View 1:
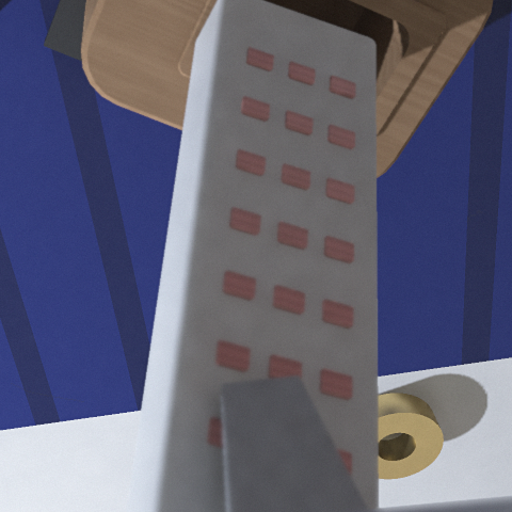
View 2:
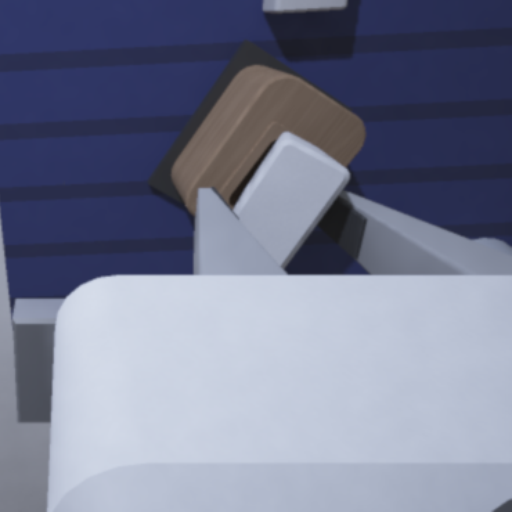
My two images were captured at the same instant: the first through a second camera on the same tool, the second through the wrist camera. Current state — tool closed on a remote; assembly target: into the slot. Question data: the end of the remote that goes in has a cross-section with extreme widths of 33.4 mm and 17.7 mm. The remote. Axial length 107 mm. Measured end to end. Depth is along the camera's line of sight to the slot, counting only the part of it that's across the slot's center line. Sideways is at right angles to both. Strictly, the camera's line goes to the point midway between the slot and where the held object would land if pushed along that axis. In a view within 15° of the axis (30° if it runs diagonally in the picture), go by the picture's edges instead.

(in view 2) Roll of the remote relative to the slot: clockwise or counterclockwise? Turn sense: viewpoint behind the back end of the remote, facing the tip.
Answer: counterclockwise
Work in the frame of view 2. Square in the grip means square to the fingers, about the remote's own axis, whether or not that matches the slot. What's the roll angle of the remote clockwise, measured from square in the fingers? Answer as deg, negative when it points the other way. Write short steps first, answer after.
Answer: Across its tip, its midline runs from (265, 163) to (297, 180)
Square in the fingers, that would run from (263, 171) to (300, 172)
So it's rolled about 29° clockwise
Answer: 29
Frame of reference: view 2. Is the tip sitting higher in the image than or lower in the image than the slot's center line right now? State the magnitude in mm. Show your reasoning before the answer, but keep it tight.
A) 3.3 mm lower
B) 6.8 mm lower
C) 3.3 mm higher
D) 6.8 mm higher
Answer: Tip at (281, 171), slot at (269, 181)
Gap along the axis ≈ 3.8 mm
Pushed straight in, it lands at (277, 168)
Its miss has a component of 15.3 px toward the top of the picture
Scale that way ≈ 2.26 px/mm
Offset = 15.3 / 2.26 = 6.8 mm
Answer: D
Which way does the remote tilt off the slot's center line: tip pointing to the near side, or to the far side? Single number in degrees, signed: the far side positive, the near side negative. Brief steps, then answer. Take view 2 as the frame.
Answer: Tip at (281, 171)
50 mm back along its center line: (280, 184)
If it were straight, that would be at (339, 218)
The difference has a component of 56.1 px to the near side
At about 2.49 px/mm, that's 56.1 / 2.49 = 22.5 mm
Its back end leans asin(22.5 / 50) = 27° that way, so its tip points to the far side
Answer: 27
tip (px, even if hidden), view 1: (284, 41)
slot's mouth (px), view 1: (311, 45)
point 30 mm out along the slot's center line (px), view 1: (344, 100)
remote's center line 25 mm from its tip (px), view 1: (277, 135)
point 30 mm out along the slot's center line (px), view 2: (298, 207)
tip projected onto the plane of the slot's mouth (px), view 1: (281, 35)
